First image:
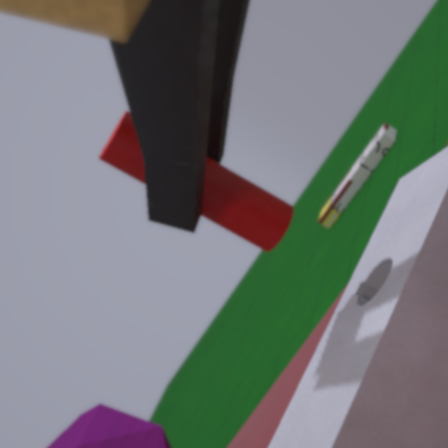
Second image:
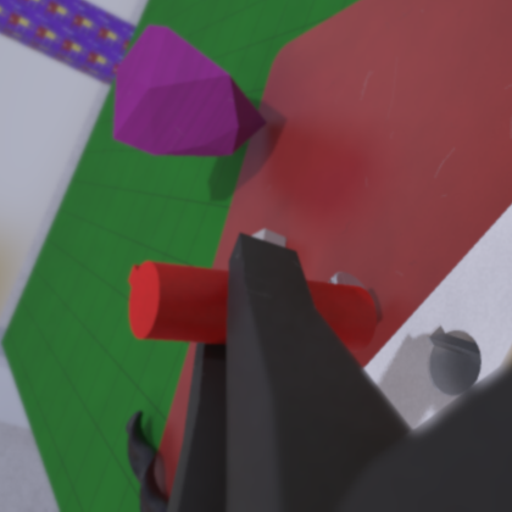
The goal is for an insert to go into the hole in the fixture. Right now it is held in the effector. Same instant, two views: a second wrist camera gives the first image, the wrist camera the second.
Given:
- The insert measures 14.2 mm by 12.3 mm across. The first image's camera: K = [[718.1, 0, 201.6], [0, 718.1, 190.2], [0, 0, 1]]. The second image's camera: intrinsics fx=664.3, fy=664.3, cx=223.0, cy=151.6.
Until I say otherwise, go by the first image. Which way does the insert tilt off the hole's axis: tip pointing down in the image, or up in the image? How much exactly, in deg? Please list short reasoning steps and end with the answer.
Tip at (278, 228)
30 mm back along its center line: (165, 164)
If it were straight, that would be at (170, 154)
The difference has a component of 11.1 px down in the image
At about 4.44 px/mm, that's 11.1 / 4.44 = 2.5 mm
Its tail end leans asin(2.5 / 30) = 5° that way, so its tip points up in the image
Final answer: up, 5 degrees
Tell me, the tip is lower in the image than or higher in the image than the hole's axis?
lower
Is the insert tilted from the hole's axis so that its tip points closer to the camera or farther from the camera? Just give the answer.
farther
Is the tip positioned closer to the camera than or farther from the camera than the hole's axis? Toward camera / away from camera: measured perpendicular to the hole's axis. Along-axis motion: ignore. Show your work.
The first image: tip at (278, 228), hole at (373, 281)
The second image: tip at (354, 318), hole at (453, 362)
Let g be the gap along the axis, d the offset away from the first image's camera, and s the offset downward in the first image
s ≈ 2.3 mm
In the first image it looks 24.1 mm out along the axis: 0.95 g + 0.3 d = 24.1
In the second image it looks -2.3 mm across the axis (down is positive): -0.9 d + 0.44 s = -2.3
Solving: g = 24.2 mm, d = 3.7 mm
Final answer: farther
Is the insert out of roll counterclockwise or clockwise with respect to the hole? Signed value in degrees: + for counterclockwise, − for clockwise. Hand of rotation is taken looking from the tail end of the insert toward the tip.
11
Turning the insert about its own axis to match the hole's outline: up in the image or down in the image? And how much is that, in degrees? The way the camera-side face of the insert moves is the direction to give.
down, 11 degrees
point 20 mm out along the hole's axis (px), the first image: (301, 231)
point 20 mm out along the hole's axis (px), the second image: (380, 339)
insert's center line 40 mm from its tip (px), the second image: (162, 301)
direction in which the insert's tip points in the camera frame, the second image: [0.87, 0.18, 0.45]
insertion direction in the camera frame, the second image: [0.83, 0.35, 0.44]
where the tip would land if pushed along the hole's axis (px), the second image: (441, 346)
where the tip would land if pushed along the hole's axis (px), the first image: (363, 286)
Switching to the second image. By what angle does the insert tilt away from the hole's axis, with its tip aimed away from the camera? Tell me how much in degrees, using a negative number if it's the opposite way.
0
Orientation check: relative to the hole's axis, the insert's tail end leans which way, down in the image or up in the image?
down
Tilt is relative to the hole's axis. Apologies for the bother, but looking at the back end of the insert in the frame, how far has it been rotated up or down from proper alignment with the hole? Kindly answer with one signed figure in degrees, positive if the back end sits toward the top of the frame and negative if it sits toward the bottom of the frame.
-10°
